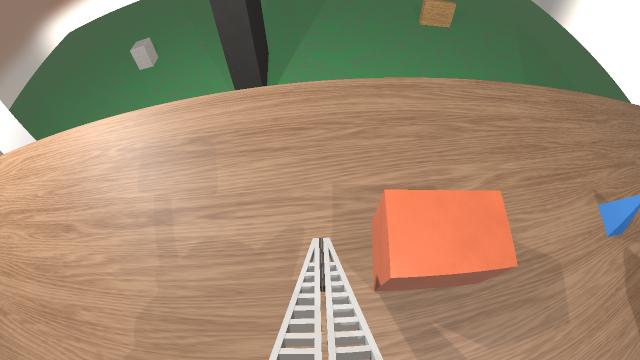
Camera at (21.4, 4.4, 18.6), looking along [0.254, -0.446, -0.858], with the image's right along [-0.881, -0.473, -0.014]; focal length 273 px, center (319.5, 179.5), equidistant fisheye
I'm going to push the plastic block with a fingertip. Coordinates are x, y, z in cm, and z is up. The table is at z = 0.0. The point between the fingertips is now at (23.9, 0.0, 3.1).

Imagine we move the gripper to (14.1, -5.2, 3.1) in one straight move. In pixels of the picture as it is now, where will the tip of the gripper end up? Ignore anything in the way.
(486, 233)

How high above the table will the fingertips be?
3.1 cm

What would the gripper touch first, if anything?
The plastic block
